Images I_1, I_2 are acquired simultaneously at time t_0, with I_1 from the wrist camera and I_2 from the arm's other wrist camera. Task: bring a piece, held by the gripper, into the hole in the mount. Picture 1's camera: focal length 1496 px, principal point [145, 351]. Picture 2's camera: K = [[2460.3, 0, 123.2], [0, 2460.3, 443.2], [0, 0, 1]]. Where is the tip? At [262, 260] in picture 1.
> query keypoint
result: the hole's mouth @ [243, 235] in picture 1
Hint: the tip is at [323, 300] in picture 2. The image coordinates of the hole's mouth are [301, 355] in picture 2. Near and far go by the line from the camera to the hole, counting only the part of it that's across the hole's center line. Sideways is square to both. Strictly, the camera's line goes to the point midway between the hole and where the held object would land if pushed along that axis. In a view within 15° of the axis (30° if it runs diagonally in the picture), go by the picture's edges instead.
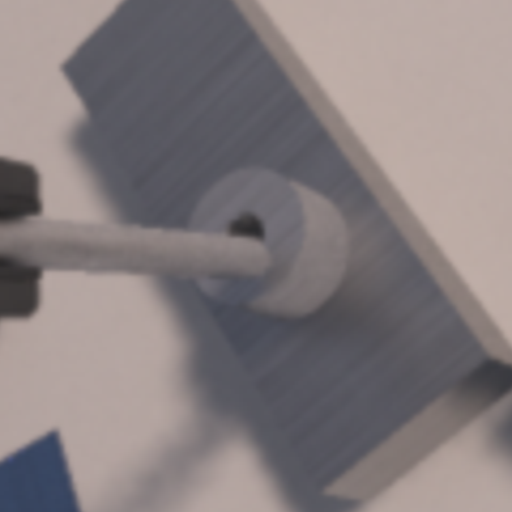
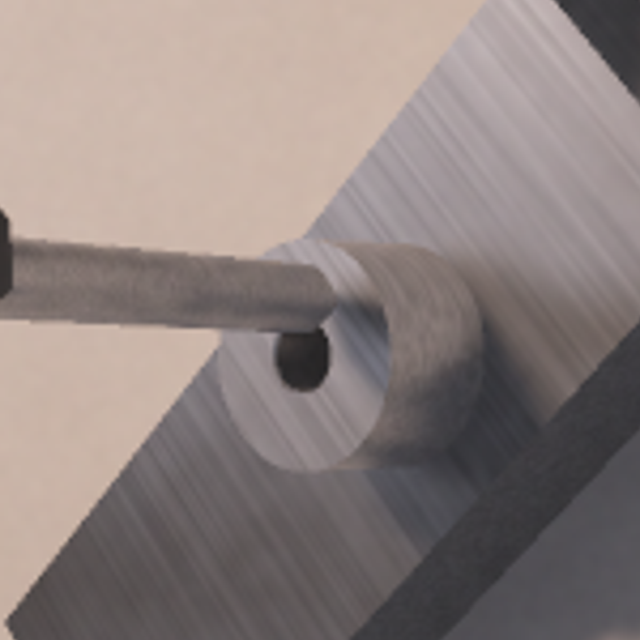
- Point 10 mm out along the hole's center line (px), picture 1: [206, 219]
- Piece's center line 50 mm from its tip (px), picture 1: [38, 243]
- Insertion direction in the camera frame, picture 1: [0.58, 0.17, 0.79]
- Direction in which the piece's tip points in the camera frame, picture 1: [0.59, -0.01, 0.81]
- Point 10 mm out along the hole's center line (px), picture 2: [223, 355]
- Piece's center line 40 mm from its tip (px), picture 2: [42, 280]
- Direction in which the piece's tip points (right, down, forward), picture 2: [0.59, -0.01, 0.81]
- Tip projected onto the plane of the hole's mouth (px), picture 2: [335, 300]
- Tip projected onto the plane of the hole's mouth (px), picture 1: [268, 262]
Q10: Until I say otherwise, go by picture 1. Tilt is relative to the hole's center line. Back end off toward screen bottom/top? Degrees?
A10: Toward screen bottom, 10°
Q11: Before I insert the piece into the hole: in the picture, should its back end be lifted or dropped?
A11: Lifted
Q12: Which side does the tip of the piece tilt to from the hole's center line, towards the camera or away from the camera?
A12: Away
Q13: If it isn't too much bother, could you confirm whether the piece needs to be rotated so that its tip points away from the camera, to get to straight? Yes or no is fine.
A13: No
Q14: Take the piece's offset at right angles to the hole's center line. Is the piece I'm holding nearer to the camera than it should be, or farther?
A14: It's nearer than it should be.
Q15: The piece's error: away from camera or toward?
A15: Toward the camera.
